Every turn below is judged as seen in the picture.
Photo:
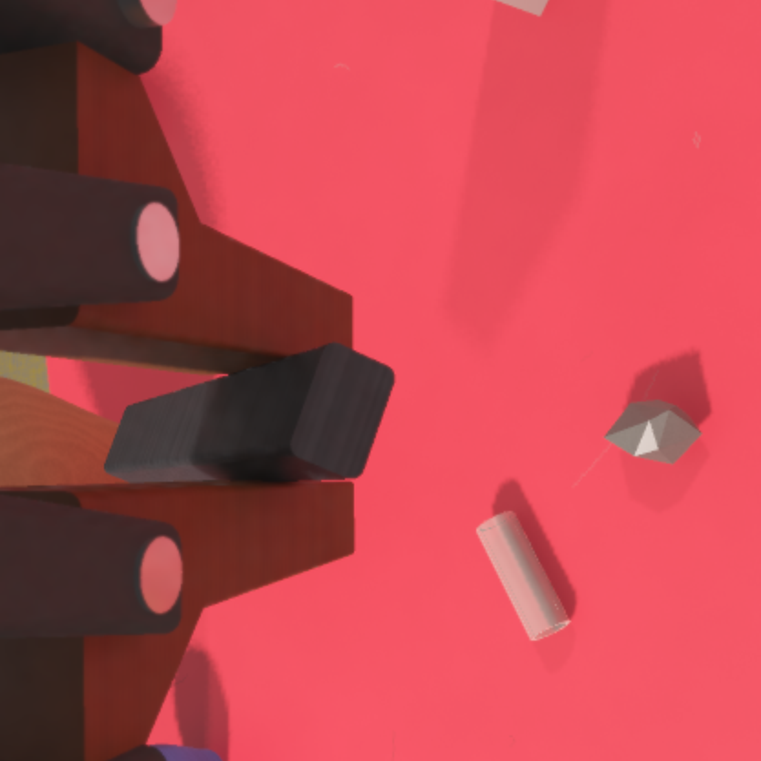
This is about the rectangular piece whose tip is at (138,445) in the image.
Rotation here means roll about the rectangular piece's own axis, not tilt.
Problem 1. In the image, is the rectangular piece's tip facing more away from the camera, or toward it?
away
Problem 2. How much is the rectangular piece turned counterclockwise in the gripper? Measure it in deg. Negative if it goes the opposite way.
-22
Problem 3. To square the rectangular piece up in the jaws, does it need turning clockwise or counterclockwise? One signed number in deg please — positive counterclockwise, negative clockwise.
22
